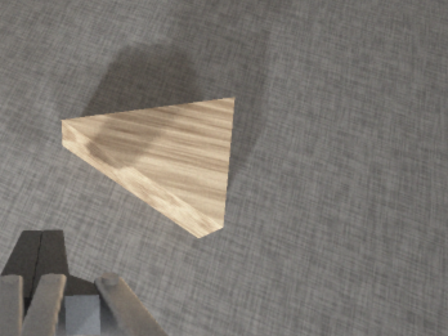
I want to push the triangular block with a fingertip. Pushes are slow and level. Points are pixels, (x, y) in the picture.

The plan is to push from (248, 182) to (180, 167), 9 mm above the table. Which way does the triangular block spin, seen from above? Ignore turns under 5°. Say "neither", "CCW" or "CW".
neither
